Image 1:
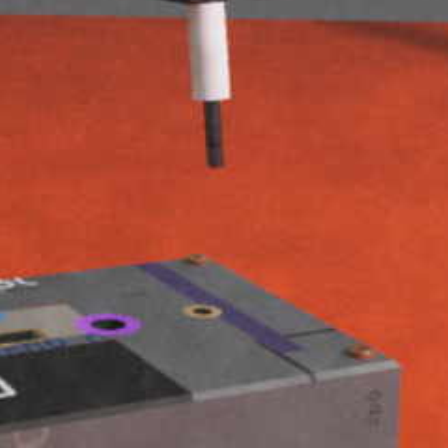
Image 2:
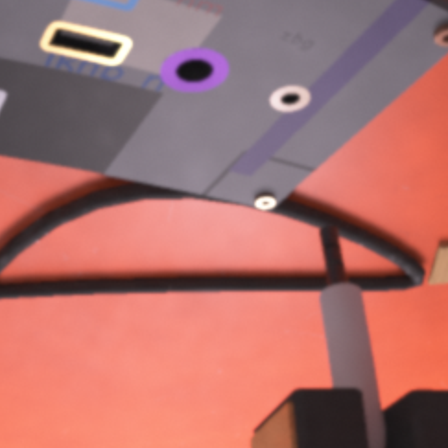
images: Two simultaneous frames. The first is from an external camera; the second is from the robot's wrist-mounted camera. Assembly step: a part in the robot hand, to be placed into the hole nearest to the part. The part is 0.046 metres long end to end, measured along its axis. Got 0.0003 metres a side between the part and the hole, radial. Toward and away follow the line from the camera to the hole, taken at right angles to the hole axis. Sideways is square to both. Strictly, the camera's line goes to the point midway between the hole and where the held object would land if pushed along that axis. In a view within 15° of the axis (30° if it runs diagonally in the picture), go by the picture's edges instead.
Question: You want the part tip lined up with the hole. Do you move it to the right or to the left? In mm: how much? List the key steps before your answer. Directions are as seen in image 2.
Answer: Tip at [327, 228], hole at [290, 98]
Gap along the axis ≈ 29.4 mm
Pushed straight in, it lands at [300, 99]
Its miss has a component of 10.2 px to the right
Scale that way ≈ 5.04 px/mm
Offset = 10.2 / 5.04 = 2.0 mm
=> 2.0 mm left

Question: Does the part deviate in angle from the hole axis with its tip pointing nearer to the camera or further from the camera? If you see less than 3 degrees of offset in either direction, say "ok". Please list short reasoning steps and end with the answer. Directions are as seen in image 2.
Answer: If it were straight, the part would be seen about 62° from end-on
It's seen about 55° from end-on
Its rear end leans 62 - 55 = 7° nearer to the camera, so its tip points further from the camera
=> Further

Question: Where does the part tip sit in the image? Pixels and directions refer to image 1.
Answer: [215, 166]

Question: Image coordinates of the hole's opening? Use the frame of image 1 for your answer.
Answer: [202, 311]

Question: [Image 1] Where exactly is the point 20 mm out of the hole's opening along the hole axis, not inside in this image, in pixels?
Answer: [206, 214]

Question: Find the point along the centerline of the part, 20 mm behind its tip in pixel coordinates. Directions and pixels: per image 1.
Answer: [209, 68]

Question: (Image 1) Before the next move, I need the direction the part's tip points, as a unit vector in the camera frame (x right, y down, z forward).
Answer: [0.07, 1.00, 0.00]

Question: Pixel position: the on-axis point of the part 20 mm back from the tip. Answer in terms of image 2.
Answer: [345, 326]

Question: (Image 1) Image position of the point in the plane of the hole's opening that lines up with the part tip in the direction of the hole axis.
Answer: [209, 309]

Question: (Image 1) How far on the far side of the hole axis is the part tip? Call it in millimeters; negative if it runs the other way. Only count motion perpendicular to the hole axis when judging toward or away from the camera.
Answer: 1.6

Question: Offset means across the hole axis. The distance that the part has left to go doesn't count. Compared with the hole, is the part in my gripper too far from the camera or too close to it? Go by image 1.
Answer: It's too far from the camera.
